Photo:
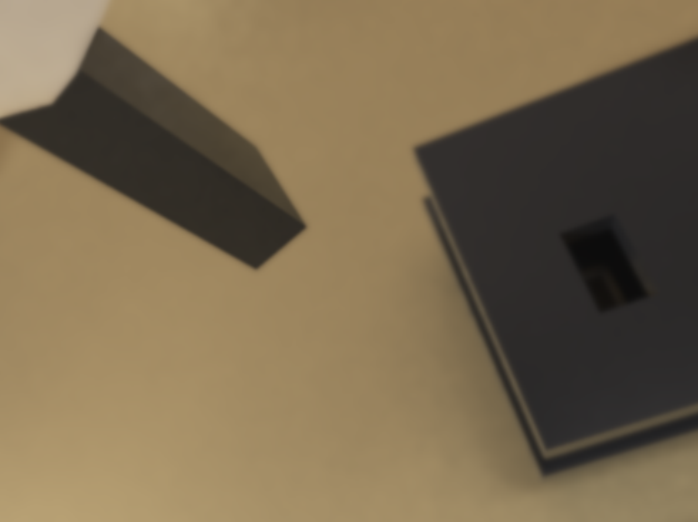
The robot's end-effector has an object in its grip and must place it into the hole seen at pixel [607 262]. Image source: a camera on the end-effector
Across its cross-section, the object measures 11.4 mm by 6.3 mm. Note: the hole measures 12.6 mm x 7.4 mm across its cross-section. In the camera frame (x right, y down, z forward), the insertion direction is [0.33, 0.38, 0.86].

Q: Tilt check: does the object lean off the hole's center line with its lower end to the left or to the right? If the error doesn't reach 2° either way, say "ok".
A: Right
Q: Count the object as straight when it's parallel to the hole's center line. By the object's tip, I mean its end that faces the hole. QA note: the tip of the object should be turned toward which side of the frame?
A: Left
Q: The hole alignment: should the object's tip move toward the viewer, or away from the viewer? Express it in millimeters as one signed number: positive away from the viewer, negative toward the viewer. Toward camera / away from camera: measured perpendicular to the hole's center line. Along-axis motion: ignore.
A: 10
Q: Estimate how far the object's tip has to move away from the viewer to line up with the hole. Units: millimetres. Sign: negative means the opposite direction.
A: 10
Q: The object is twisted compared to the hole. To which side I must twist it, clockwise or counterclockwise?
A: Clockwise
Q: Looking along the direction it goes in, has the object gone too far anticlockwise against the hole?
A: Yes
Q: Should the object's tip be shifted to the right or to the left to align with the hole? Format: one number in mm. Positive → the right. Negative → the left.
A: 35
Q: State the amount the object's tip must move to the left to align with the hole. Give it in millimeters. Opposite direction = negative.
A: -35
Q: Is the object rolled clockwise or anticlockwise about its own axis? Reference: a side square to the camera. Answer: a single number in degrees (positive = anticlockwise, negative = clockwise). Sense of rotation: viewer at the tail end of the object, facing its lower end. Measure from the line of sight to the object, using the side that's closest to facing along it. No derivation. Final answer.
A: -20
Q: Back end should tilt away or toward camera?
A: away
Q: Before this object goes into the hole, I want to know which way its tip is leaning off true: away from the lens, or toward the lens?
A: Away from the lens
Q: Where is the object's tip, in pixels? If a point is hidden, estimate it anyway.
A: [260, 209]
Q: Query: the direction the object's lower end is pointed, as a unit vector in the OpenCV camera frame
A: [0.60, 0.27, 0.75]
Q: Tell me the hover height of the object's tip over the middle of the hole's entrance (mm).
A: 43
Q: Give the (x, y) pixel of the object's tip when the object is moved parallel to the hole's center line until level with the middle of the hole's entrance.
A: [339, 359]
